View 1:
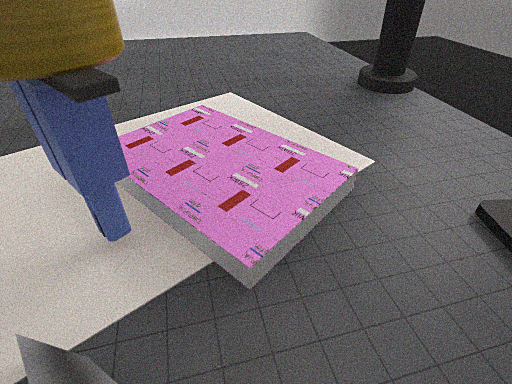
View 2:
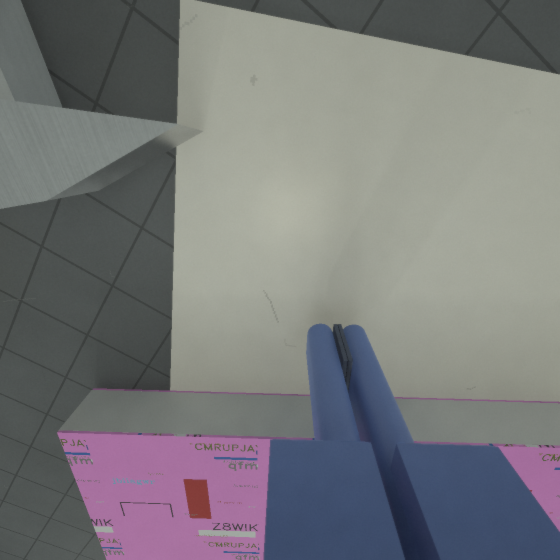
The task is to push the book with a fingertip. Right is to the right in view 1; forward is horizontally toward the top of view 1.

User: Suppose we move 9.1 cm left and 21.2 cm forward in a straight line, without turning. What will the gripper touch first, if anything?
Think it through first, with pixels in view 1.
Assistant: Path of the gripper's tip: [115, 229] to [106, 110]
Height above the table: 0.8 cm to 0.8 cm
After 5.7 cm, a finger hits the book at [122, 182].
Answer: The book
